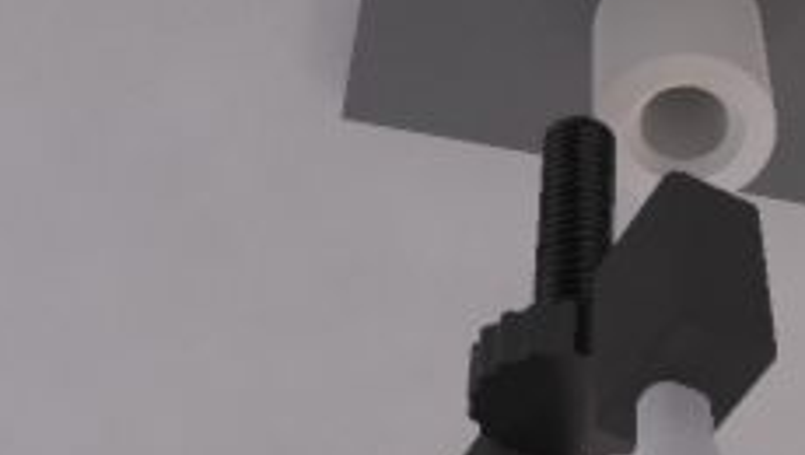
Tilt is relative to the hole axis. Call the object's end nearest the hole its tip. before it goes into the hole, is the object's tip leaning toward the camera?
yes
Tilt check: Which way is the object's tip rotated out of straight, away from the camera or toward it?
The tip is rotated 12.4° toward the camera.
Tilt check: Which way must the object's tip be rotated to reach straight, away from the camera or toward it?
The tip must be rotated 12.4° away from the camera.
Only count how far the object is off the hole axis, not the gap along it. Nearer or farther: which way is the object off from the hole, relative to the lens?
Nearer
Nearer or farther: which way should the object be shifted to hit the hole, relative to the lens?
Farther
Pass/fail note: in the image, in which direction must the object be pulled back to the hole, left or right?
Right
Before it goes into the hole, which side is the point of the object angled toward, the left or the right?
It's angled toward the right.
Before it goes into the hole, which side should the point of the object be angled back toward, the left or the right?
It should be angled back toward the left.
